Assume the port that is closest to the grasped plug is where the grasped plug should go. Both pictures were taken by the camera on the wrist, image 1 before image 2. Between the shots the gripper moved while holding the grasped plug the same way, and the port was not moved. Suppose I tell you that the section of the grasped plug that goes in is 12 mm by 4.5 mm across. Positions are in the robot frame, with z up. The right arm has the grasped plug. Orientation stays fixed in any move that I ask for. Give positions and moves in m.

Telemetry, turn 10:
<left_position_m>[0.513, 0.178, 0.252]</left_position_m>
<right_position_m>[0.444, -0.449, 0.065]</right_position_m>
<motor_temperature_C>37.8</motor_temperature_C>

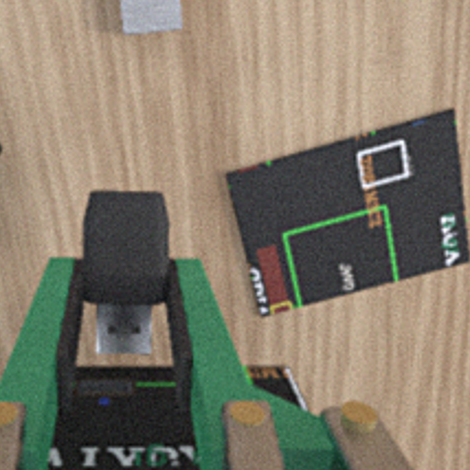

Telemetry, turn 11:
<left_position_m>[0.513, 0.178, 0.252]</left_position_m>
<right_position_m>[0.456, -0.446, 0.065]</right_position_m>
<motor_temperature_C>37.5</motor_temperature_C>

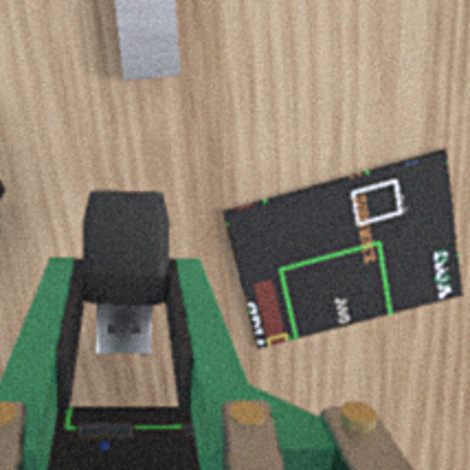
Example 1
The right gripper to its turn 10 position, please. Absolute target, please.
[0.444, -0.449, 0.065]
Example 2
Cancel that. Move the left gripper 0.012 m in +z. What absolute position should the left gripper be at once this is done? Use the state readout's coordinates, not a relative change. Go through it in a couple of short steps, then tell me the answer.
Now at [0.513, 0.178, 0.252]
Move by [0.000, 0.000, 0.012]
x: 0.513 + 0.000 = 0.513
y: 0.178 + 0.000 = 0.178
z: 0.252 + 0.012 = 0.264
Answer: [0.513, 0.178, 0.264]
